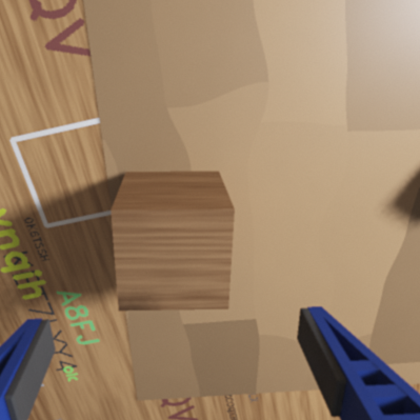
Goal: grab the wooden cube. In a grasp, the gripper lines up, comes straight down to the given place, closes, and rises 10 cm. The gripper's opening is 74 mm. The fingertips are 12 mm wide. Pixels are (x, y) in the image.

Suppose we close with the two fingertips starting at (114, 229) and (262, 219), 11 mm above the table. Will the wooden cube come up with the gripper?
Yes.
